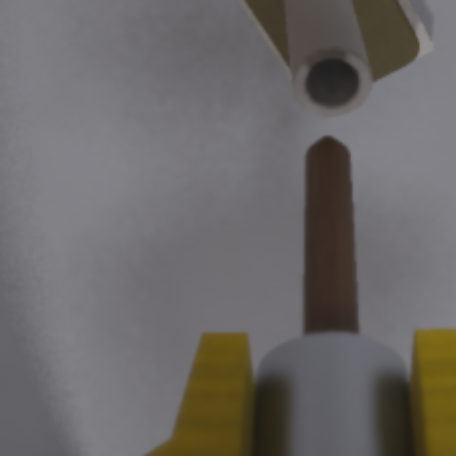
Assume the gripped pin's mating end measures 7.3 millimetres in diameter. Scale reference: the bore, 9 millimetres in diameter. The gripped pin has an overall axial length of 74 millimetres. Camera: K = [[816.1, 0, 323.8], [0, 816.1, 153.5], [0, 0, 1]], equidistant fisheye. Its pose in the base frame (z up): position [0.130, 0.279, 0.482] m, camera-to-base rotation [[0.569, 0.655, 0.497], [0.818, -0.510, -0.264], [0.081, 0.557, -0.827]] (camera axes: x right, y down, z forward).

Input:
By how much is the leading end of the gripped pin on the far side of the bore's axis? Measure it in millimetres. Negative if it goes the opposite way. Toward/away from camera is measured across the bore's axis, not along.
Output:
7
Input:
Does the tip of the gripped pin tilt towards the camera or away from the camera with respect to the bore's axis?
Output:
towards
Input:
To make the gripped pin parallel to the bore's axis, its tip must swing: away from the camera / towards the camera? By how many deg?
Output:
4 degrees away
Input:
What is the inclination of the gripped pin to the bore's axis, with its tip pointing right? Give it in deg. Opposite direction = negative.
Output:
5
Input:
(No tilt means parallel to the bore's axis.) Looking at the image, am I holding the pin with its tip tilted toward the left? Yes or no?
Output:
No
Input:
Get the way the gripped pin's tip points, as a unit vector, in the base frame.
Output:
[-0.03, 0.11, -0.99]
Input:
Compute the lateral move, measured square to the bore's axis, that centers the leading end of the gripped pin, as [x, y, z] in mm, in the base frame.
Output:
[-5.2, 5.2, 0.0]
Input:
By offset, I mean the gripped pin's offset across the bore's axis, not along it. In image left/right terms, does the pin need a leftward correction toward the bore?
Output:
No
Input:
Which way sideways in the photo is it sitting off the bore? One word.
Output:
left
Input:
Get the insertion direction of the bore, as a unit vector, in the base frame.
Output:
[0.00, 0.00, -1.00]
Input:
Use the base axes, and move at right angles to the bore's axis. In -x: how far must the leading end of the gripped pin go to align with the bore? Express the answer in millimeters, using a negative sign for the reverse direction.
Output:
5
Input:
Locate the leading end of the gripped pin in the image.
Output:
(327, 140)
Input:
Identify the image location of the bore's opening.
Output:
(332, 84)
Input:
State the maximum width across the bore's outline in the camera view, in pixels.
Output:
54
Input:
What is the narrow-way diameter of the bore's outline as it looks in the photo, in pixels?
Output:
47
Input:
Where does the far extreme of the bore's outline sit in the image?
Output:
(336, 106)
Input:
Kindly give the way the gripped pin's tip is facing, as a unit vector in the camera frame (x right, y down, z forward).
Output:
[-0.01, -0.62, 0.78]
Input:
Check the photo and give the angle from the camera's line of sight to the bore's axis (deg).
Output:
29
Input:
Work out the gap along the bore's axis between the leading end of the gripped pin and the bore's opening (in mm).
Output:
6
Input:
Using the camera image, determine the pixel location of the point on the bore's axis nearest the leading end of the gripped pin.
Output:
(336, 102)
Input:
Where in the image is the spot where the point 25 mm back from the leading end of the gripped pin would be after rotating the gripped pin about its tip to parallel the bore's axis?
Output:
(342, 238)
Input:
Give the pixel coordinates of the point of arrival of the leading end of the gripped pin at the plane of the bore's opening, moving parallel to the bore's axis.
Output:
(324, 121)
